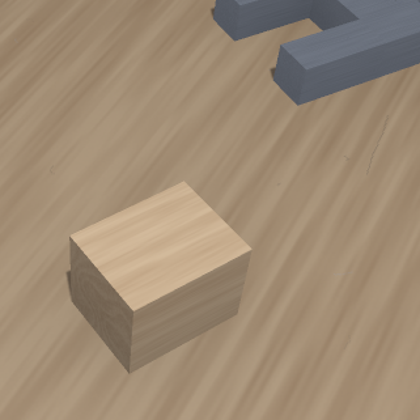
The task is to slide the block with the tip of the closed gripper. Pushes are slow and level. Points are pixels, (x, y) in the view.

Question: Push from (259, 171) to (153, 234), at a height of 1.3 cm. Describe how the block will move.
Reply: It slides, and turns counterclockwise by about 25° (seen from above).
